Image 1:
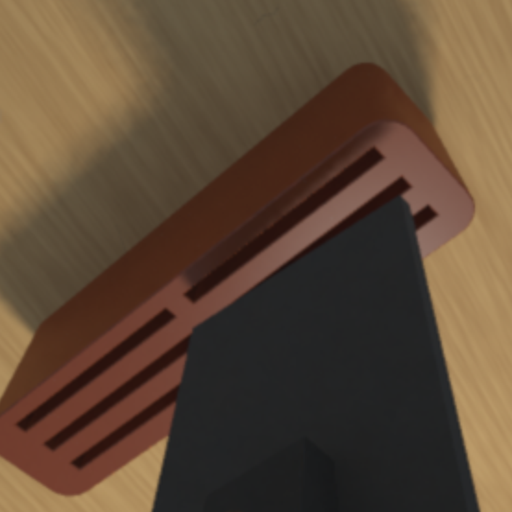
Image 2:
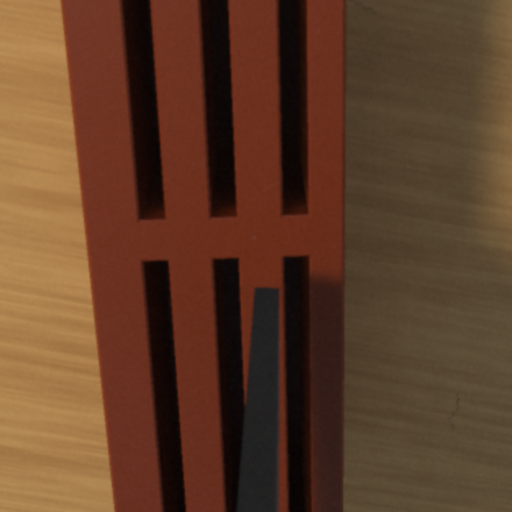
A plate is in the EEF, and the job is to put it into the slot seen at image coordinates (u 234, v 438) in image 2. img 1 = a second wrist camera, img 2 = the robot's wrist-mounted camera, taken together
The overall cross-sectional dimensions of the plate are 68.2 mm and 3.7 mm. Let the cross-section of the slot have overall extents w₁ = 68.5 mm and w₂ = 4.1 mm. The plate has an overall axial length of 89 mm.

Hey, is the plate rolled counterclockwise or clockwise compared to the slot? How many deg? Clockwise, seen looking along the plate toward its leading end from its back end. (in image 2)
1° clockwise

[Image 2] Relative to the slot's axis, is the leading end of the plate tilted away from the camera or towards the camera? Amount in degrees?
5° away

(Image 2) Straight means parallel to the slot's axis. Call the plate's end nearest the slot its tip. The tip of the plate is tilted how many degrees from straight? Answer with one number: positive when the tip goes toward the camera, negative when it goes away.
-5°

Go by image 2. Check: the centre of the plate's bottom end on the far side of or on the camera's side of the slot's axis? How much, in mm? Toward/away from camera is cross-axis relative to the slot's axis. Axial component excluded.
0.0 mm

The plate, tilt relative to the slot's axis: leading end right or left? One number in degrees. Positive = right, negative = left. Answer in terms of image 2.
2

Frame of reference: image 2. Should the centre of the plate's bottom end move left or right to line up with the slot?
left
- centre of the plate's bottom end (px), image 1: (293, 270)
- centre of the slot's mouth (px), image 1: (306, 256)
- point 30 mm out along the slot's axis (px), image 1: (310, 330)
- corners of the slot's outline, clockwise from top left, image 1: (211, 318), (401, 176), (411, 187), (221, 327)
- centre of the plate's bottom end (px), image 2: (267, 482)
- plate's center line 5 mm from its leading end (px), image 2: (266, 500)
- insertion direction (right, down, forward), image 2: [0.01, -0.40, 0.92]
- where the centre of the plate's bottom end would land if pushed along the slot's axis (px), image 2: (265, 438)
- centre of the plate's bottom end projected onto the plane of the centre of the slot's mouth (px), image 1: (293, 243)

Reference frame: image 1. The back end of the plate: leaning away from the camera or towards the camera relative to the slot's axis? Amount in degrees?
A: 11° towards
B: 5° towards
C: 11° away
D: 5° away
D

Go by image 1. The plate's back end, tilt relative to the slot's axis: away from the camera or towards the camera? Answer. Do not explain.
away
